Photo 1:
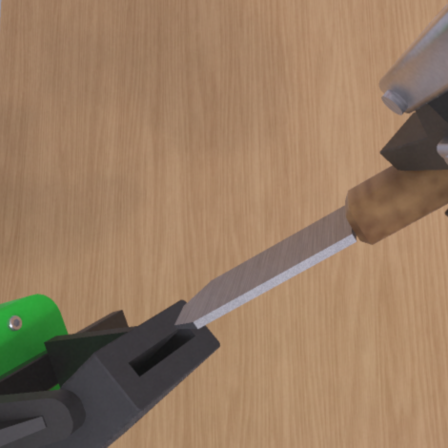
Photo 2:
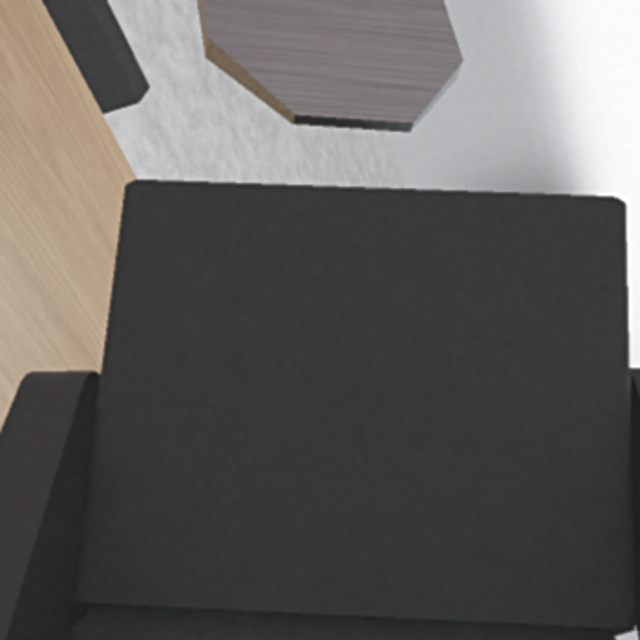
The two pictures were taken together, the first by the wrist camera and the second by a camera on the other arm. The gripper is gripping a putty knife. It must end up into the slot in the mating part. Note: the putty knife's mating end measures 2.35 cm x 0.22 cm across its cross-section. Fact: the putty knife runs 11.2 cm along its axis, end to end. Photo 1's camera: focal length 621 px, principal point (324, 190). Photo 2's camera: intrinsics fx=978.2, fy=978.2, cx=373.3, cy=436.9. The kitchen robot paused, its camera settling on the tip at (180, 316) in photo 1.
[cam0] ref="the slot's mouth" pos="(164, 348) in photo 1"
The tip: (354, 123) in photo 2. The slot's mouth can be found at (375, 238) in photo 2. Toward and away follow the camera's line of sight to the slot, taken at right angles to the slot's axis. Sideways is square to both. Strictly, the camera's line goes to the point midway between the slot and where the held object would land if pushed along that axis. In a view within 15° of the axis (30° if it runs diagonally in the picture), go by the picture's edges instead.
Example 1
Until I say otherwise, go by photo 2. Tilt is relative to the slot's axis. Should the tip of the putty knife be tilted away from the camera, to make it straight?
Yes
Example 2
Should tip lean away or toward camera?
away
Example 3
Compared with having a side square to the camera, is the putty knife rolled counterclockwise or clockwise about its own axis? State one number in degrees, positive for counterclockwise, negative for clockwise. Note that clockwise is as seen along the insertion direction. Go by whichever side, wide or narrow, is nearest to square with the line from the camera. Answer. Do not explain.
24
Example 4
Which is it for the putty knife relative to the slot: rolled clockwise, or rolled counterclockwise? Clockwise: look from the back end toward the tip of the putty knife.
Counterclockwise
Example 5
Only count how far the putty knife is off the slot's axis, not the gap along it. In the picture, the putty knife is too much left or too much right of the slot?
Too much left
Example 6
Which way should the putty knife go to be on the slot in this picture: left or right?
right
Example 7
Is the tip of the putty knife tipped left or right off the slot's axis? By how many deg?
Right, 13°
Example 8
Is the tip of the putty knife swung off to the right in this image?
Yes.
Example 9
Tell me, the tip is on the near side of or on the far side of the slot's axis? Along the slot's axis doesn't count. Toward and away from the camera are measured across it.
Near side
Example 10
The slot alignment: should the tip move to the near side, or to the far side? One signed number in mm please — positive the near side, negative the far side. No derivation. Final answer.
-3.2
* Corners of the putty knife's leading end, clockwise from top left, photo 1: (183, 305), (186, 308), (176, 328), (174, 325)
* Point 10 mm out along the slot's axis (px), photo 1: (185, 327)
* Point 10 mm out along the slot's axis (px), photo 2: (381, 136)
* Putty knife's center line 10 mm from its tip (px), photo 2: (334, 44)
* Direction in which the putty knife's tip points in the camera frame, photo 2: [0.18, 0.87, -0.46]
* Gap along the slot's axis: 9.0 mm
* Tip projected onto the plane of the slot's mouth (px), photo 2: (348, 219)
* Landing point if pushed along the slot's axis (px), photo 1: (161, 335)
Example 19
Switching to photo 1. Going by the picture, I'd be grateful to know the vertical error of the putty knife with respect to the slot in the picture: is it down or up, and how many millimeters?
Up, 3.1 mm
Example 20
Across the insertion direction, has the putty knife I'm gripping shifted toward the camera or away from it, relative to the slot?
It has shifted away from the camera.
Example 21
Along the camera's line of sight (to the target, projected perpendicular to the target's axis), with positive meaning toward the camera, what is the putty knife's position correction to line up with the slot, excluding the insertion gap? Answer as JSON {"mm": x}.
{"mm": 2.6}
